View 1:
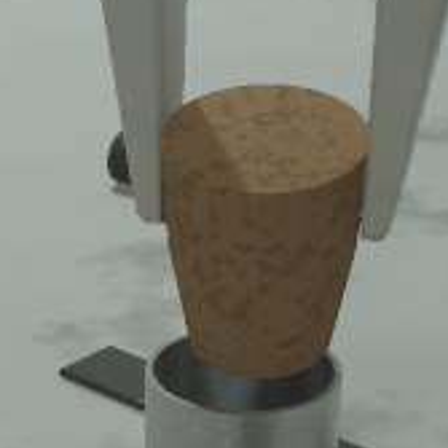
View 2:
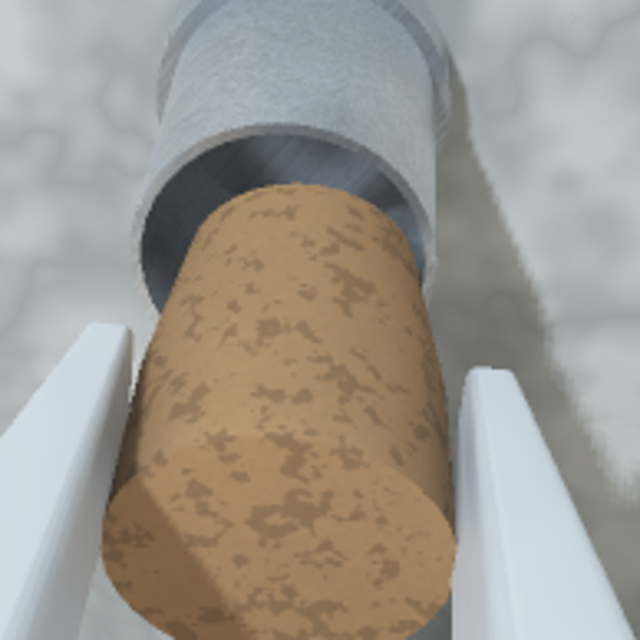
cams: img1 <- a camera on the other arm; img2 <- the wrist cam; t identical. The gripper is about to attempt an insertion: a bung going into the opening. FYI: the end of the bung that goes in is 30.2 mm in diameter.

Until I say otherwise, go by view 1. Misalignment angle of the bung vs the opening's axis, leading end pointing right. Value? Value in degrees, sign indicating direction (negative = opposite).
0.9
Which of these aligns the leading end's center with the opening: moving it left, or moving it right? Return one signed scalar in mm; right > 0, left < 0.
-3
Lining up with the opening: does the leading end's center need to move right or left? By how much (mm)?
left, 3 mm
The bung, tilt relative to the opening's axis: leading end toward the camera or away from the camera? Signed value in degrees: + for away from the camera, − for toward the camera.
11.8
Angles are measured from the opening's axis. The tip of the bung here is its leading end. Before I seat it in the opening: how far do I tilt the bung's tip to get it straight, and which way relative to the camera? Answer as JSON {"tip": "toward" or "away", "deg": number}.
{"tip": "toward", "deg": 11.8}
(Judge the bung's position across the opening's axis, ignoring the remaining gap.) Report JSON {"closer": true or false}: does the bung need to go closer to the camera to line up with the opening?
{"closer": true}
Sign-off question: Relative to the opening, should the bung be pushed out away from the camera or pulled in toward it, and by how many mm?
In toward the camera, 2 mm
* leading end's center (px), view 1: (259, 334)
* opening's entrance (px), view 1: (243, 368)
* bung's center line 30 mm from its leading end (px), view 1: (263, 181)
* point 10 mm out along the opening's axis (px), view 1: (245, 314)
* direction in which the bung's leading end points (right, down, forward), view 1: [0.08, 0.73, 0.68]
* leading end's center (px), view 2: (301, 271)
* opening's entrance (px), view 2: (282, 261)
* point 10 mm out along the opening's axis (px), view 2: (275, 310)
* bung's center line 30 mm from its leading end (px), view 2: (283, 489)
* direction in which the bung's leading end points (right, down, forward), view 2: [0.07, -0.66, 0.74]
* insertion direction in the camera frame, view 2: [0.08, -0.50, 0.86]
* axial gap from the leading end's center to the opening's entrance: 5 mm
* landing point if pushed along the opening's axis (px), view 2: (304, 245)
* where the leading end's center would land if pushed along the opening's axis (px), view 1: (258, 363)
